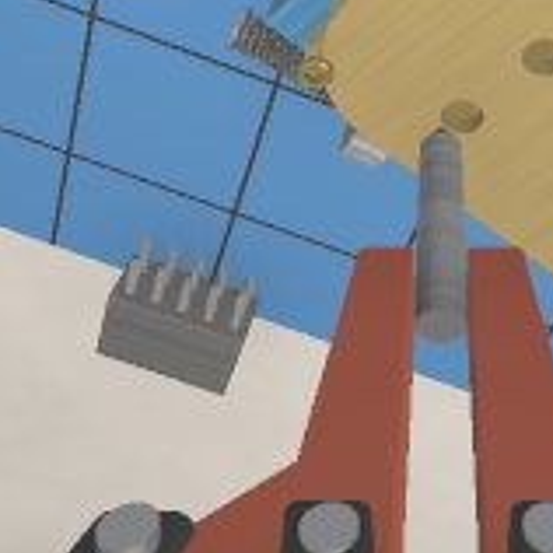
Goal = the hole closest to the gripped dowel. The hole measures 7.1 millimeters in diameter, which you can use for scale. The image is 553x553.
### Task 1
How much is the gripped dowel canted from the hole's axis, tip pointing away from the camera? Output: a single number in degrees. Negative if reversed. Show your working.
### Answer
Tip at (441, 131)
30 mm back along its center line: (441, 289)
If it were straight, that would be at (428, 289)
The difference has a component of 0.6 px towards the camera
At about 4.89 px/mm, that's 0.6 / 4.89 = 0.1 mm
Its back end leans asin(0.1 / 30) = 0° that way
So: 0
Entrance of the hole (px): (462, 117)
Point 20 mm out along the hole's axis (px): (457, 212)
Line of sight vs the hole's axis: 42°
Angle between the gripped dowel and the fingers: 22°
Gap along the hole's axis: 2.4 mm
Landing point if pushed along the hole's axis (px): (441, 120)
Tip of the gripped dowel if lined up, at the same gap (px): (461, 127)
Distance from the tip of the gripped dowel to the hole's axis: 3.4 mm
